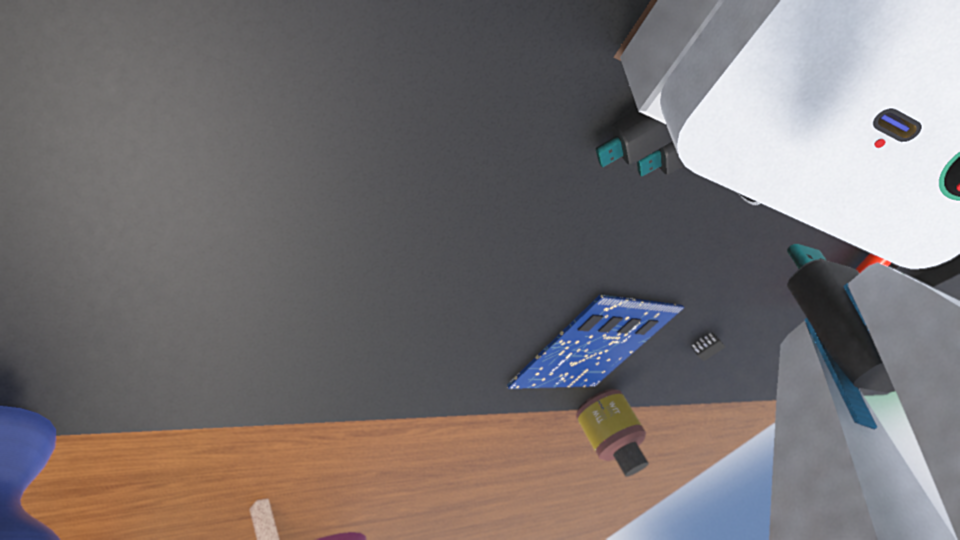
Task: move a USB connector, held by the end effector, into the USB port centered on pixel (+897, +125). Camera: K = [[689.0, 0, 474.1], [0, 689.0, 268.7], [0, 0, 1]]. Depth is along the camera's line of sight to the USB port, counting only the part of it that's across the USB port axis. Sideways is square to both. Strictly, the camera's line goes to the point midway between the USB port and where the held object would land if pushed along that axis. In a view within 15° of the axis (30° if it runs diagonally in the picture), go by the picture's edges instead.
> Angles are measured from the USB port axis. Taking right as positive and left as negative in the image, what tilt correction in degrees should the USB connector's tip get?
3°
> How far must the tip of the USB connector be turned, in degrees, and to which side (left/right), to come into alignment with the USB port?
3 degrees, right
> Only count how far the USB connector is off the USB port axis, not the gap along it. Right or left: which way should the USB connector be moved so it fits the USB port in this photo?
right
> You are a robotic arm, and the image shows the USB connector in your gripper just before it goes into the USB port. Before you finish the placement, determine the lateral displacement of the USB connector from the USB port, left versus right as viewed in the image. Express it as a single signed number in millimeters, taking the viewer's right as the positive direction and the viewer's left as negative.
-25.4 mm
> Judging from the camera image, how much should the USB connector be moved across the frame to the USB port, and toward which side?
25.4 mm toward the right
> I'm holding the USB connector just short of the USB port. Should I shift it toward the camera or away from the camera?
I should shift it toward the camera.
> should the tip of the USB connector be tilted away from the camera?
yes
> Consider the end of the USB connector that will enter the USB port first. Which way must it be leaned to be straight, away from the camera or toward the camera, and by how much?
Away from the camera, 11°
